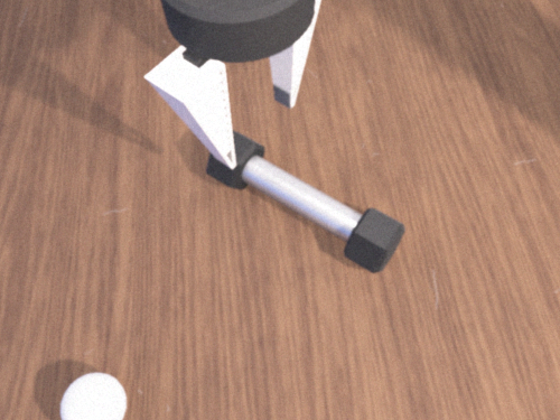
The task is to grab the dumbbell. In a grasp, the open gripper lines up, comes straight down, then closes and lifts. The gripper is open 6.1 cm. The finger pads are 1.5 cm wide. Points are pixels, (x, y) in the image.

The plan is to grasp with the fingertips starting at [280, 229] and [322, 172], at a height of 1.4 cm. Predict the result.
It's held firmly, and lifts cleanly.
